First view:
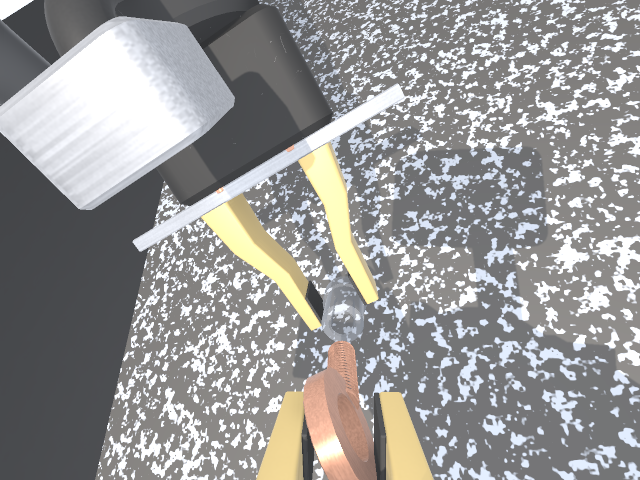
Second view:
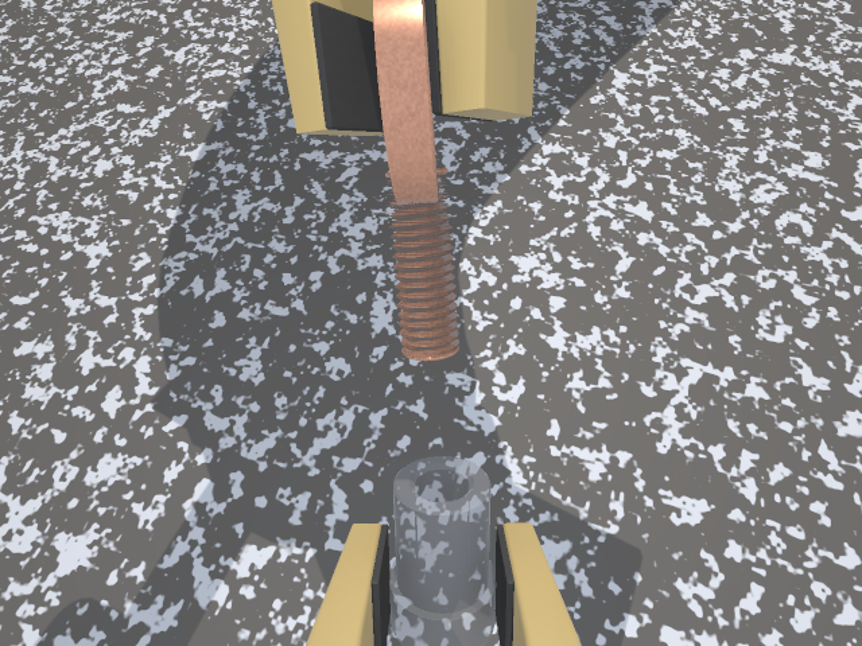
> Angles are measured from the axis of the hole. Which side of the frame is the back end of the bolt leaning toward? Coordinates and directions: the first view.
Right
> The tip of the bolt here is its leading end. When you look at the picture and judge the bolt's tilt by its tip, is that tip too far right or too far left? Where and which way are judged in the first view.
The tip is too far left.
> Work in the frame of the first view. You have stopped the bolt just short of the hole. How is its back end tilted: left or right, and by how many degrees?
Right, 2.7°
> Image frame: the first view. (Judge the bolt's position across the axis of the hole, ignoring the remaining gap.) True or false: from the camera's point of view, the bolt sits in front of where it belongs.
True
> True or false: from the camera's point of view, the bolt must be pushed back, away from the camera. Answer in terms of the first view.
True
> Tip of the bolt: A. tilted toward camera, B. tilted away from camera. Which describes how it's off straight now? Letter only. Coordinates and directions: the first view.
B
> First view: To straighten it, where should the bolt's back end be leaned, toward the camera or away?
It should be leaned away from the camera.
